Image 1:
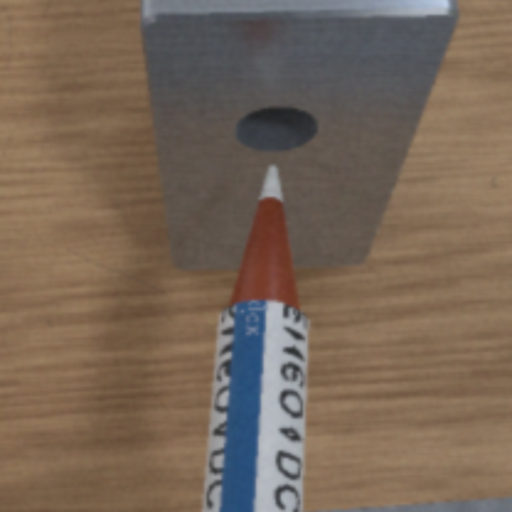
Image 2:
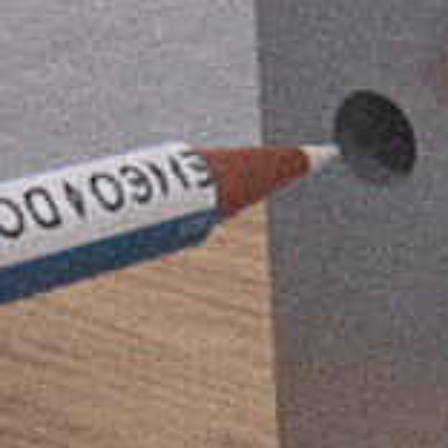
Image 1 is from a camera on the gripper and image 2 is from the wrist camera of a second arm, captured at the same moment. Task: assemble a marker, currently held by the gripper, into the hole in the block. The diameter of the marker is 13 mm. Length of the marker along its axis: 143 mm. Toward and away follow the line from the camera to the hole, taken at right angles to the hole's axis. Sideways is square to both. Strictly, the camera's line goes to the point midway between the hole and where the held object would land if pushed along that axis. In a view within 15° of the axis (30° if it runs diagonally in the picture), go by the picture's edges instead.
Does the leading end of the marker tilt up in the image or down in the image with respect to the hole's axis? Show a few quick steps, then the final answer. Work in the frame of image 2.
Leading end at (335, 152)
30 mm back along its center line: (159, 199)
If it were straight, that would be at (180, 233)
The difference has a component of 40.1 px up in the image
At about 8.72 px/mm, that's 40.1 / 8.72 = 4.6 mm
Its back end leans asin(4.6 / 30) = 9° that way, so its leading end points down in the image
Final answer: Down
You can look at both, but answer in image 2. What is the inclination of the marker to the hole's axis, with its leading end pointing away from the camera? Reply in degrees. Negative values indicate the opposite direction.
-1
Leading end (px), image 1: (272, 168)
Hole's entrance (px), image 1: (276, 130)
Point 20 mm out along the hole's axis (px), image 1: (282, 241)
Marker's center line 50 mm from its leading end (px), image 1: (254, 473)
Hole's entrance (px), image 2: (374, 139)
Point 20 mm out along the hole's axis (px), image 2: (281, 189)
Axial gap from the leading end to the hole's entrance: 7.4 mm
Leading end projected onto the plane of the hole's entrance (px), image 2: (368, 134)
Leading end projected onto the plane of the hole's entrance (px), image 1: (270, 128)
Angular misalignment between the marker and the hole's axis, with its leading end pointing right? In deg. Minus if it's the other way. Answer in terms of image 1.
5
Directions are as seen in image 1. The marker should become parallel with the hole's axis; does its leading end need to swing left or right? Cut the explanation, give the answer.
Left
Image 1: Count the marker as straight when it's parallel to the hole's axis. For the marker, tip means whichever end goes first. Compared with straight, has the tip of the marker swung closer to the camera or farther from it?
farther
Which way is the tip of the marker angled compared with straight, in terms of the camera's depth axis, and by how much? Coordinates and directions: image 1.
Away from the camera, 7°
